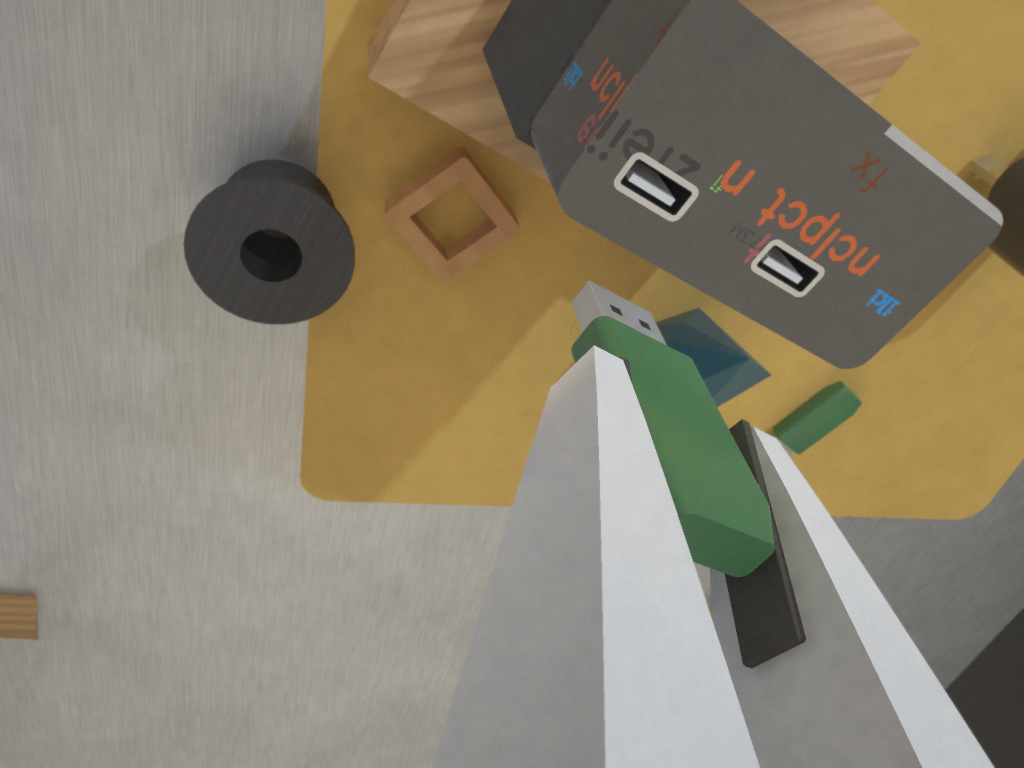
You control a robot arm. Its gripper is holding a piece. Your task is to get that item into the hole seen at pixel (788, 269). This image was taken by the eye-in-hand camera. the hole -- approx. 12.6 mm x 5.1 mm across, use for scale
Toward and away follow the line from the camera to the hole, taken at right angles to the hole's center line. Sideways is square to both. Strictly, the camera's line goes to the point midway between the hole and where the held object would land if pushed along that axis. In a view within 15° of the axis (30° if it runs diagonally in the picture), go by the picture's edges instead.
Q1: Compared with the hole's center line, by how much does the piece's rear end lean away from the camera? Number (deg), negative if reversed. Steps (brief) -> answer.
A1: If it were straight, the piece would be seen about 36° from end-on
It's seen about 36° from end-on
Its rear end leans 36 - 36 = 0°
Final answer: 0
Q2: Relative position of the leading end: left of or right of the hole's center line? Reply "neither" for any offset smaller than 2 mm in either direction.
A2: left
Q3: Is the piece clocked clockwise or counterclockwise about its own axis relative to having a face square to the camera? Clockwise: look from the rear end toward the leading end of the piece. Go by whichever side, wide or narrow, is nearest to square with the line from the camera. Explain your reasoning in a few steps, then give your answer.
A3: Across its leading end, its midline runs from [602, 318] to [620, 296]
Square to the camera, that would run from [597, 313] to [625, 301]
So it's rolled about 33° counterclockwise
Final answer: counterclockwise
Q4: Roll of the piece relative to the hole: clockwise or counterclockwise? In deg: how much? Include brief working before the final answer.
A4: Across its leading end, its midline runs from [602, 318] to [620, 296]
Matched to the hole, that would run from [602, 318] to [620, 296]
So it's rolled about 0°
Final answer: 0 deg
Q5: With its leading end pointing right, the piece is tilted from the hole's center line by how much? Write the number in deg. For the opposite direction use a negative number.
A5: 0
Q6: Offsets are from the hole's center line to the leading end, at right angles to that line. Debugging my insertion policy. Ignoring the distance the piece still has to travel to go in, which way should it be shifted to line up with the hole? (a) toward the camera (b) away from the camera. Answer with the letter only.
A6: b
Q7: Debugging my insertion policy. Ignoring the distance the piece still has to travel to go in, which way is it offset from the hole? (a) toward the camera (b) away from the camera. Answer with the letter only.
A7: a
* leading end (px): [611, 307]
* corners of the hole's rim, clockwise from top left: [774, 243], [820, 272], [800, 293], [755, 265]
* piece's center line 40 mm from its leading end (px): [697, 504]
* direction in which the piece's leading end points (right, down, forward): [-0.15, -0.62, 0.77]
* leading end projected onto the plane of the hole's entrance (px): [576, 226]
